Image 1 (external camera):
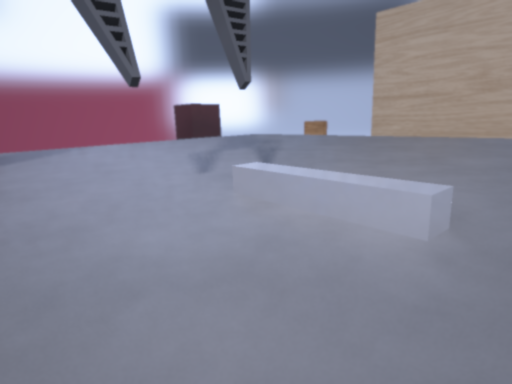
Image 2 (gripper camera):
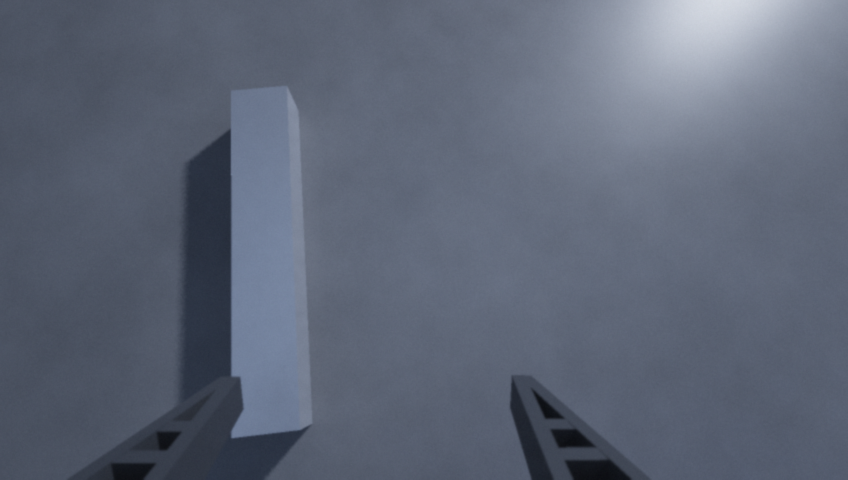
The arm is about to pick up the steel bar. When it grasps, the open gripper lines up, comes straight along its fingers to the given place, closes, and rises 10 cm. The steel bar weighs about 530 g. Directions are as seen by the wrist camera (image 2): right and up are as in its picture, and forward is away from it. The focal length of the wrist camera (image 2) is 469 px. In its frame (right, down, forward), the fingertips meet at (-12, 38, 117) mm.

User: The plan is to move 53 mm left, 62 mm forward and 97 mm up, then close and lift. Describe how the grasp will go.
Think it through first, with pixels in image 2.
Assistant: Open fingertips: (165, 85) and (341, 86)
Their height above the table: 41 mm
Way in: clear.
Between the pads: nothing. They close 21 mm short of it.
Answer: The fingers miss it, and close on air.

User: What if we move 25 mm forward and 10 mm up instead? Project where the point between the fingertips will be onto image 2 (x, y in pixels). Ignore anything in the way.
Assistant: (385, 331)

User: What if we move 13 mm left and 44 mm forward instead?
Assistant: (352, 350)

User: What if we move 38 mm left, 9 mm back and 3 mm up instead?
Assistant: (209, 390)
